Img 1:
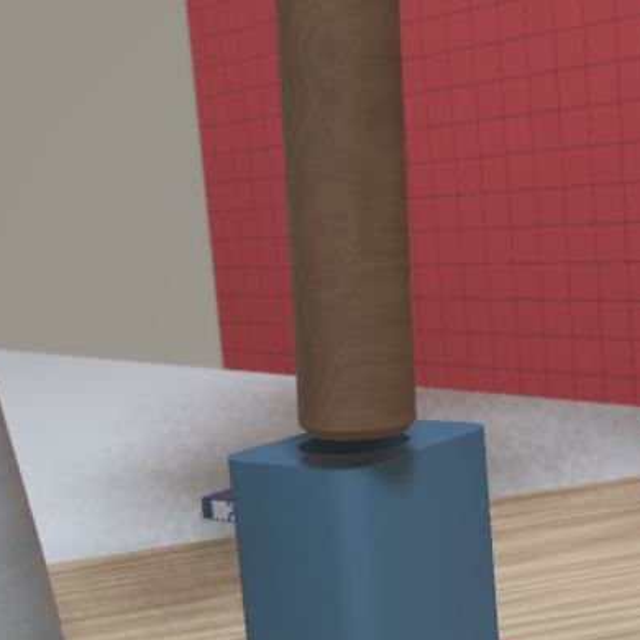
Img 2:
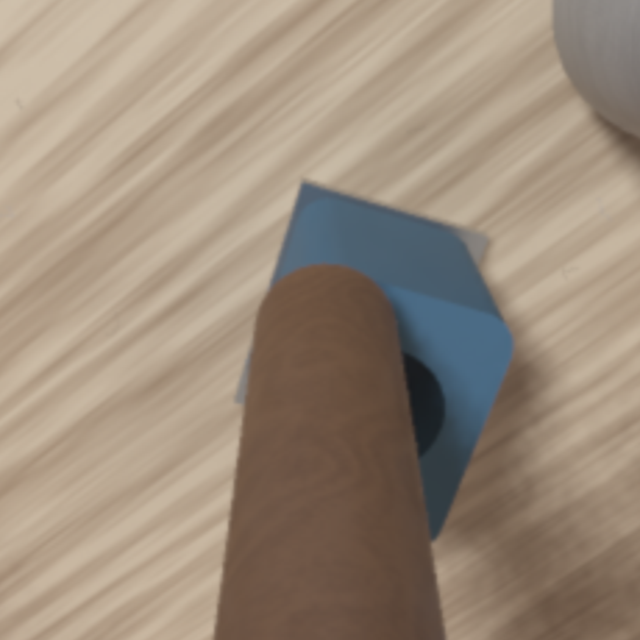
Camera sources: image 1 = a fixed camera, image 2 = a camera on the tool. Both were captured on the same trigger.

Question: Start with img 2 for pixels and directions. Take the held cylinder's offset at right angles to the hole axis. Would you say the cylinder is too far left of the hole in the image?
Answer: Yes
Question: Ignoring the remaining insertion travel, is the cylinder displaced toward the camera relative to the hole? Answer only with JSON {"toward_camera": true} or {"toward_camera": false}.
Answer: {"toward_camera": true}
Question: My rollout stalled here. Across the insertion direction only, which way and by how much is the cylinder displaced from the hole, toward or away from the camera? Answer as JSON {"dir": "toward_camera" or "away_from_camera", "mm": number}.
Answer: {"dir": "toward_camera", "mm": 17.4}
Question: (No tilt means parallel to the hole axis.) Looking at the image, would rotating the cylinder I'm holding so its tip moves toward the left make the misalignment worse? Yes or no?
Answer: No
